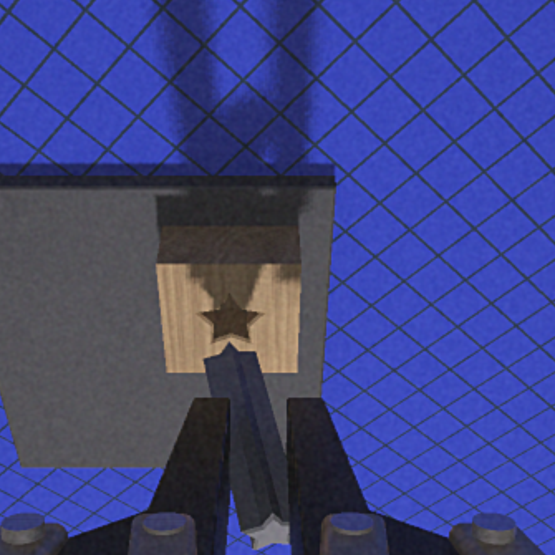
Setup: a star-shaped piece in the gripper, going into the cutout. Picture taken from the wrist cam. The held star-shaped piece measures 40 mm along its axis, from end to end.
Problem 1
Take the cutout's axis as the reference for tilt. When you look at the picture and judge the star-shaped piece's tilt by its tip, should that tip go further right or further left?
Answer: The tip should go further right.
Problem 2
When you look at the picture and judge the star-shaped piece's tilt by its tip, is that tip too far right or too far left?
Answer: The tip is too far left.
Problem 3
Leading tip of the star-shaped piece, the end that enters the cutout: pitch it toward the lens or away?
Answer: Away
